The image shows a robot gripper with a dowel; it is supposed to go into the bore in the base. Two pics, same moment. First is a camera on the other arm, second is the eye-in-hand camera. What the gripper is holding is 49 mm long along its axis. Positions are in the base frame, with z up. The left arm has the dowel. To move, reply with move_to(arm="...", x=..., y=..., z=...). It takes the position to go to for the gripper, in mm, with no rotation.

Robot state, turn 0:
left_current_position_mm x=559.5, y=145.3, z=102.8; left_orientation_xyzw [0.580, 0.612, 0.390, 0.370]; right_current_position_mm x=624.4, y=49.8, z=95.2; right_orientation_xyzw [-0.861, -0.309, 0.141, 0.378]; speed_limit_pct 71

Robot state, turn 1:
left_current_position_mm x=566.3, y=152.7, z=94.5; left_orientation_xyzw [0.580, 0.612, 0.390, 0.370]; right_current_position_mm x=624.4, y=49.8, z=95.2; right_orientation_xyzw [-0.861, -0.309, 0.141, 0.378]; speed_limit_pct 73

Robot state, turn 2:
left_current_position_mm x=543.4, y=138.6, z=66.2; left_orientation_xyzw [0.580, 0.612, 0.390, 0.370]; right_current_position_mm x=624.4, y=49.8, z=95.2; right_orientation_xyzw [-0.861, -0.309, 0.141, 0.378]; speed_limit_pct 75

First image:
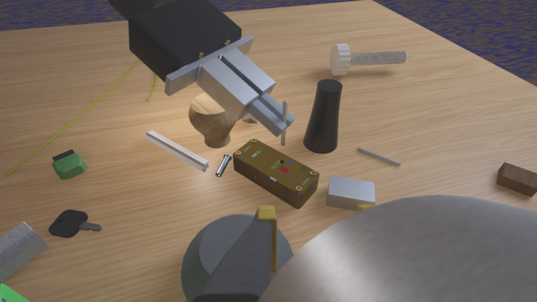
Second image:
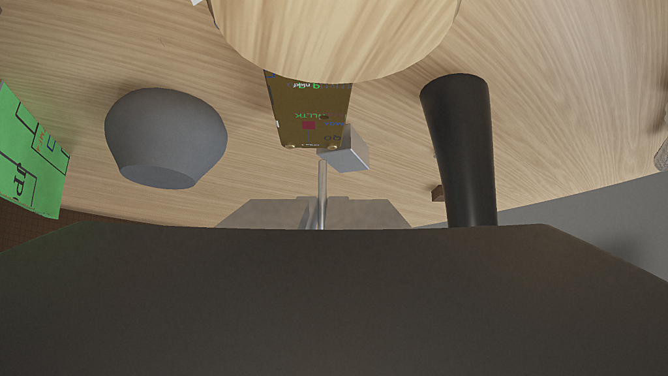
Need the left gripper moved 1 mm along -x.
move_to(arm="left", x=542.4, y=138.6, z=66.2)
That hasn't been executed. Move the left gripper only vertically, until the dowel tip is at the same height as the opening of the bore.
move_to(arm="left", x=543.4, y=138.6, z=43.7)
